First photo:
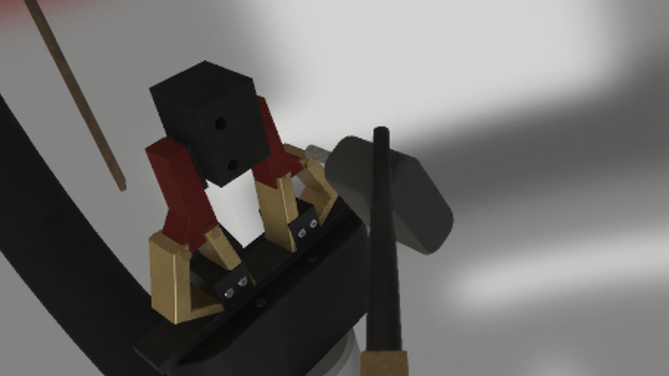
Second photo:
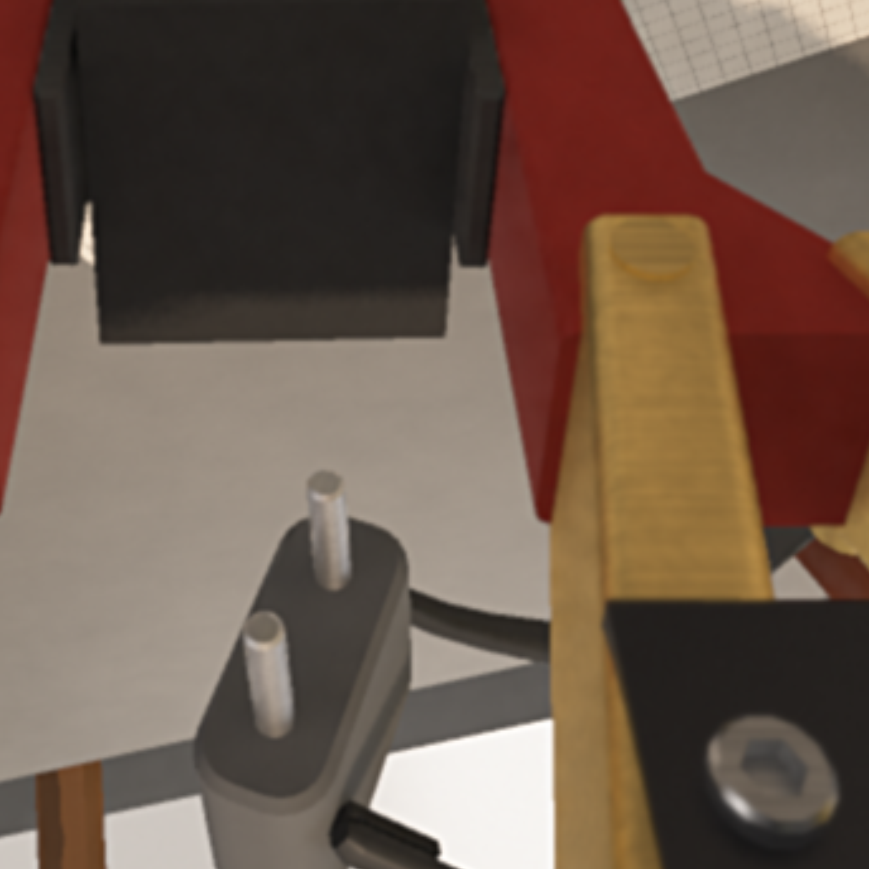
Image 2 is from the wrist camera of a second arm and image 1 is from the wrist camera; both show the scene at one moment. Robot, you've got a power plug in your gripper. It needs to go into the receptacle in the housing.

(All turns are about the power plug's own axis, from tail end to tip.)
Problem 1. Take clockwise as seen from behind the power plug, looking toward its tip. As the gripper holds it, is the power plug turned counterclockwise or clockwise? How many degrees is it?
29° counterclockwise
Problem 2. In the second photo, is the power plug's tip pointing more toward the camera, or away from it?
toward
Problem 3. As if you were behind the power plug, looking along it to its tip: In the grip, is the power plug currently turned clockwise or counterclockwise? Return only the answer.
counterclockwise
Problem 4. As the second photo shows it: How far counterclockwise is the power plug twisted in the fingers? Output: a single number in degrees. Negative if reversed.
-29
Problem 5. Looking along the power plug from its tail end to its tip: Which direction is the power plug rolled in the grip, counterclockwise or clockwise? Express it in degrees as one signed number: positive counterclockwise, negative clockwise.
29
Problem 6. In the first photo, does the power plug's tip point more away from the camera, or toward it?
away
